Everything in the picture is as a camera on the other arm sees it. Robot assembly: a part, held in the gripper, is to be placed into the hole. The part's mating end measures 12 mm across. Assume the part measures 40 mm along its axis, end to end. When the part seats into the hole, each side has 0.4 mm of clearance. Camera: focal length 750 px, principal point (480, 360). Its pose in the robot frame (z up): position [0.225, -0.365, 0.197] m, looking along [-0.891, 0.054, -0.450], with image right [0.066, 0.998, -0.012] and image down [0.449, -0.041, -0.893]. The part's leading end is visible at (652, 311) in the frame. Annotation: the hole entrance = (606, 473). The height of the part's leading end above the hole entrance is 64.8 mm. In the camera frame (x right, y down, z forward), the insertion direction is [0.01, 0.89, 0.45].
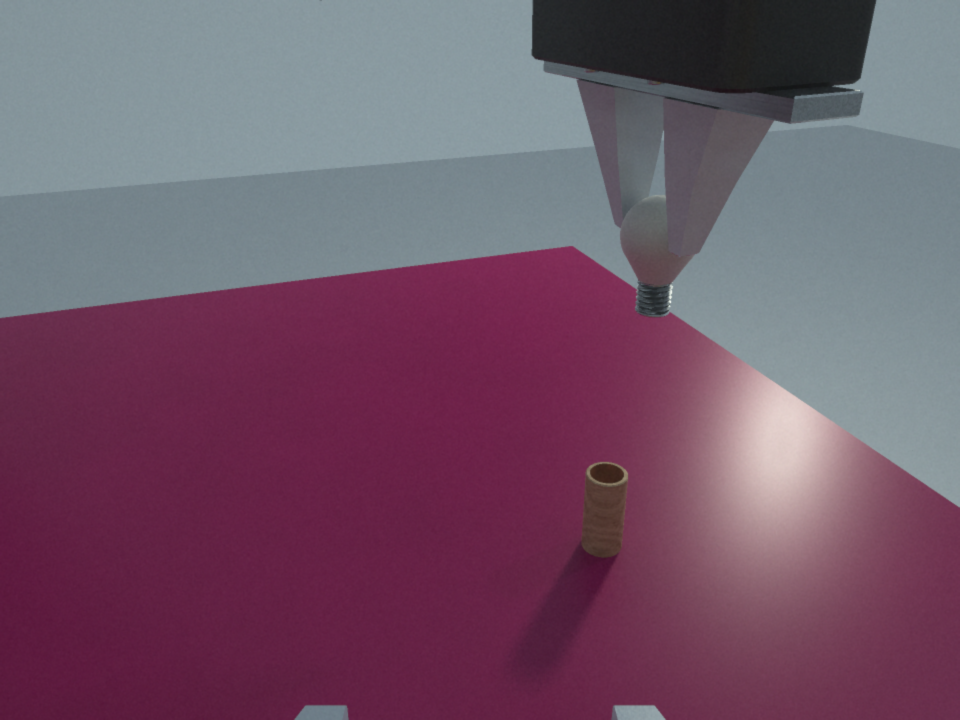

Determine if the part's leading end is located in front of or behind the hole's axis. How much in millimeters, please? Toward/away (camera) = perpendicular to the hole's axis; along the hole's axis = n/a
6.1 mm behind
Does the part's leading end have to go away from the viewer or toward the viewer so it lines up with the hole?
toward
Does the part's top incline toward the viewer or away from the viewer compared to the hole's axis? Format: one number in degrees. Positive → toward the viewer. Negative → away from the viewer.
0
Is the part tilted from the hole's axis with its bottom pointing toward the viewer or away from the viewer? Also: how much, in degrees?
0 degrees
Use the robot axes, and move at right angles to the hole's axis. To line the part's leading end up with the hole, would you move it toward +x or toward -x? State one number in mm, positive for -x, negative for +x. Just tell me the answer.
-2.8
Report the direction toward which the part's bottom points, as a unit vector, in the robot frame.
[0.00, 0.00, -1.00]
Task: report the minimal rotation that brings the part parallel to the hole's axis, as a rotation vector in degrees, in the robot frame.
[0, 0, 0]
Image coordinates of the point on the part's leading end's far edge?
(652, 305)
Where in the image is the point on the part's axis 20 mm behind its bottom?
(657, 255)
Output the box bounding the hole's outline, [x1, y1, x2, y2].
[589, 463, 624, 483]
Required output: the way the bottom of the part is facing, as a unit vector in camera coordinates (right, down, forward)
[0.01, 0.90, 0.45]
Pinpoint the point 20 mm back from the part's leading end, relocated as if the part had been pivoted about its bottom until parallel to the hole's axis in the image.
(657, 256)
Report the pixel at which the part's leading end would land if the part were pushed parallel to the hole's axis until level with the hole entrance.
(636, 467)
